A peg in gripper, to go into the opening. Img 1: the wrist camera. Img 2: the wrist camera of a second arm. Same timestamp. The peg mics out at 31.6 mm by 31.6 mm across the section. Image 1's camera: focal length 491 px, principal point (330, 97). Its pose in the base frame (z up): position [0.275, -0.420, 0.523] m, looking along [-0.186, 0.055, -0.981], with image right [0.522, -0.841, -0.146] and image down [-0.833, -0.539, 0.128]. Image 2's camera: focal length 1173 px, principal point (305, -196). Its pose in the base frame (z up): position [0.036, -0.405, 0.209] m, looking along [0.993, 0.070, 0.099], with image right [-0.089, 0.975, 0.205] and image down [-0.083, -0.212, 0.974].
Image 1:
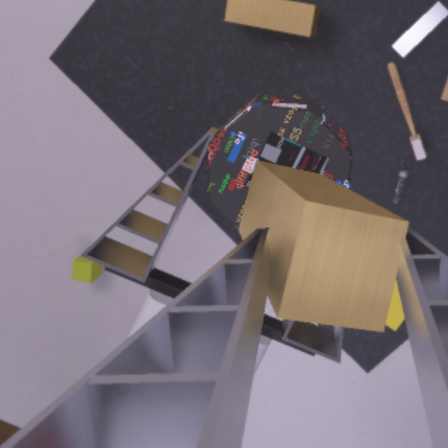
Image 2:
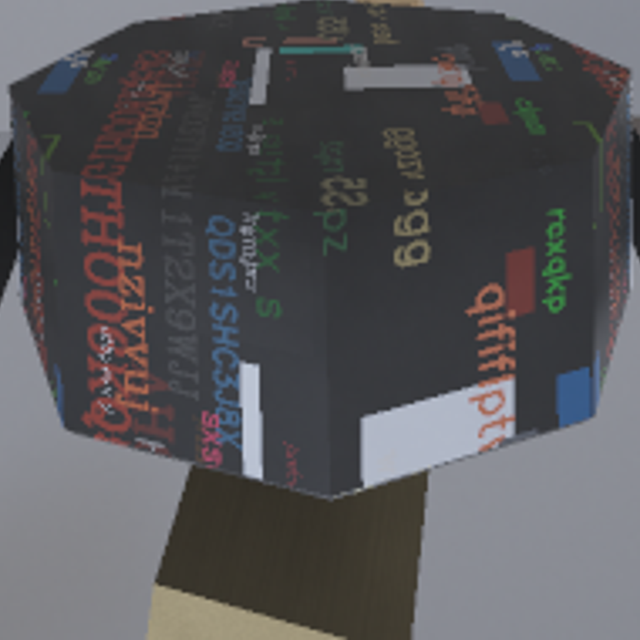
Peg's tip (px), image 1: (281, 201)
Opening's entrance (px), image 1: (287, 172)
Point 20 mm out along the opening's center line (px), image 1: (283, 188)
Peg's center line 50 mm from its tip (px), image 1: (308, 229)
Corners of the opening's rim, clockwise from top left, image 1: (271, 132), (329, 159), (302, 211), (245, 186)
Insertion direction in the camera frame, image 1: [-0.01, -0.22, 0.98]
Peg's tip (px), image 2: (304, 500)
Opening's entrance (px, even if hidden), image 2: (304, 285)
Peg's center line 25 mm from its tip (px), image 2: (280, 620)
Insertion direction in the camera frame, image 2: [-0.03, -1.00, -0.09]
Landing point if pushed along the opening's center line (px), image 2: (299, 295)
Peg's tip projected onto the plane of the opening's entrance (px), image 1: (286, 177)
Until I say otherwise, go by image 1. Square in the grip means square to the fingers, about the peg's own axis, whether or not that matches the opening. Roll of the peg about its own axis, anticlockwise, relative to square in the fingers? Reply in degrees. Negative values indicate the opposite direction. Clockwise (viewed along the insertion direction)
-16
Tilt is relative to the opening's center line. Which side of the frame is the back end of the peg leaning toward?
Right
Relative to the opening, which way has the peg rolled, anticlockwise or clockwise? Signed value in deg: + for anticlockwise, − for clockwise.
10
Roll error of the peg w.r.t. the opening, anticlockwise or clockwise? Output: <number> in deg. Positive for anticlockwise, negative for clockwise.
10
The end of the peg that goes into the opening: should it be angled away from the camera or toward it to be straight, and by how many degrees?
Toward the camera, 16°
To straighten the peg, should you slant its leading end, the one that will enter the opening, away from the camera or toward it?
toward
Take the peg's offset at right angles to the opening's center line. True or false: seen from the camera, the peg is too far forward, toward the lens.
False
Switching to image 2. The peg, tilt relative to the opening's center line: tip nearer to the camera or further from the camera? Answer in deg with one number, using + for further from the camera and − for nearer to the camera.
-19
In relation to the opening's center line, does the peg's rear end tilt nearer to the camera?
No
